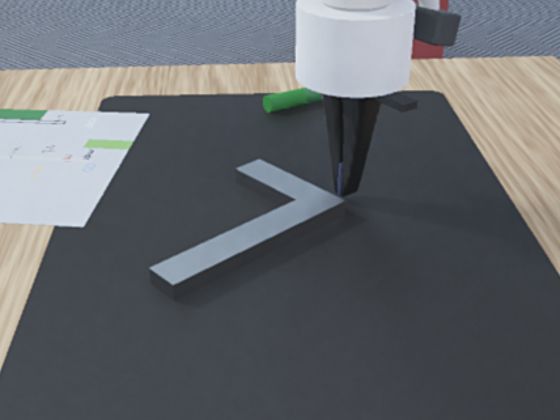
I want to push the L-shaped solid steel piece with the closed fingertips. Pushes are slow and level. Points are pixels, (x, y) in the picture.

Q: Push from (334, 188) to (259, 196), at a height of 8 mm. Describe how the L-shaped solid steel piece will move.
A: It slides, and turns counterclockwise by about 20° (seen from above).
